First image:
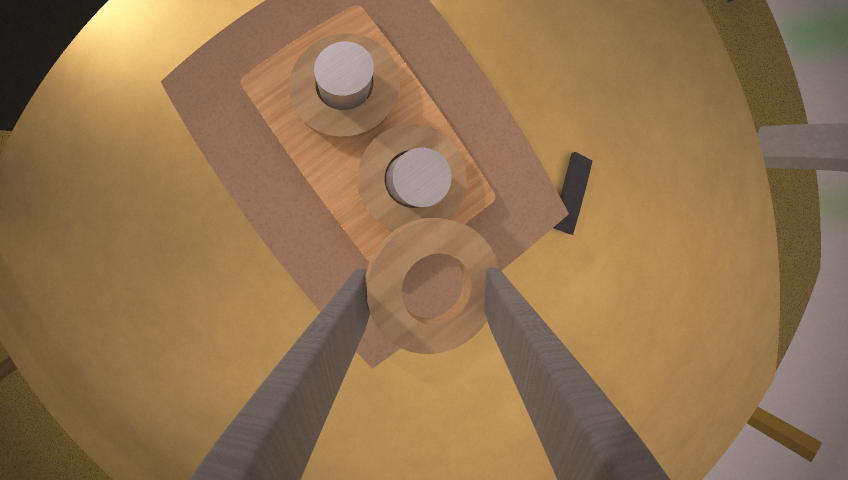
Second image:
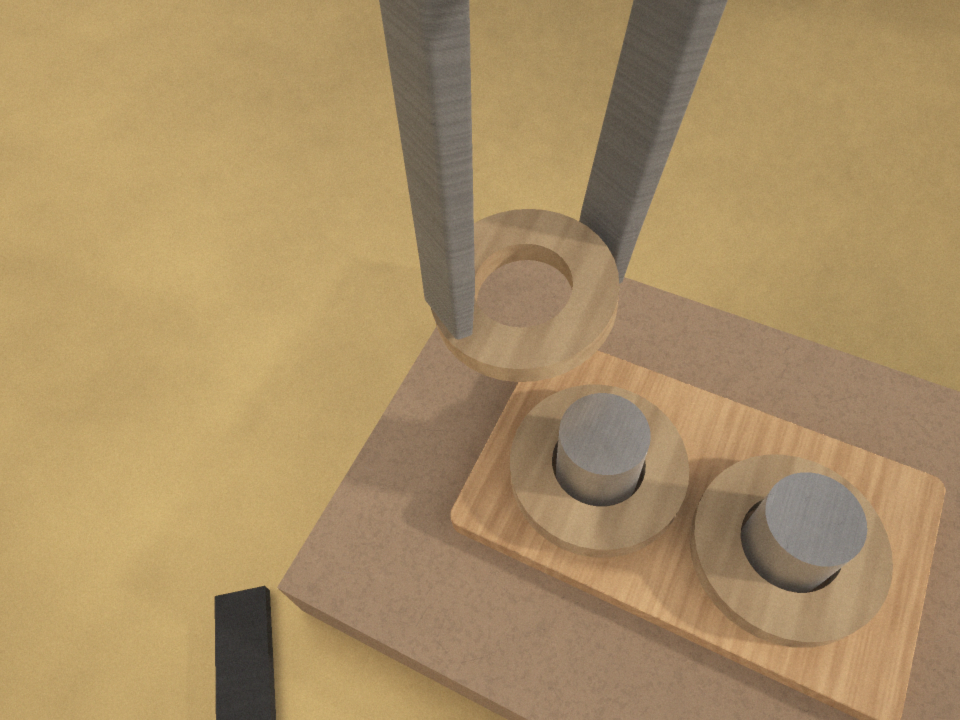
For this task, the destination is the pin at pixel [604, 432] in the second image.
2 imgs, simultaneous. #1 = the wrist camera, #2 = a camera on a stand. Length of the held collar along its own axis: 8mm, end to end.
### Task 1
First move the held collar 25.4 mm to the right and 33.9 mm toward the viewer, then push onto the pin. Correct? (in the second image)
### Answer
No. Tilt the held collar's rear end 3.2° to the right and 3.6° away from the viewer, pivoting on its leading end. Then make that move, and guide it straight on.
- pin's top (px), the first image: (422, 177)
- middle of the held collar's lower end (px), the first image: (431, 284)
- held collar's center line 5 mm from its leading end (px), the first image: (435, 287)
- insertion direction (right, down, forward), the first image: [-0.21, -0.14, 0.97]
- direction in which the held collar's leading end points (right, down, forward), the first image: [-0.29, -0.12, 0.95]
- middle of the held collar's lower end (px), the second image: (524, 299)
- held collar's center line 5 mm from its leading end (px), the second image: (523, 290)
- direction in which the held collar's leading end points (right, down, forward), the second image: [0.11, 0.46, 0.88]
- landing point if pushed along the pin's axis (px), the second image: (524, 323)
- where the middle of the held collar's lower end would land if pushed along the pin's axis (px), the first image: (424, 277)
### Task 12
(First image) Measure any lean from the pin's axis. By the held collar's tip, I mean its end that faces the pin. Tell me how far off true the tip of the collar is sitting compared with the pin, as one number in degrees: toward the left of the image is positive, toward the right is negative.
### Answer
4.7°
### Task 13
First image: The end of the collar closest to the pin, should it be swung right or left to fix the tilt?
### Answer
It should be swung right.
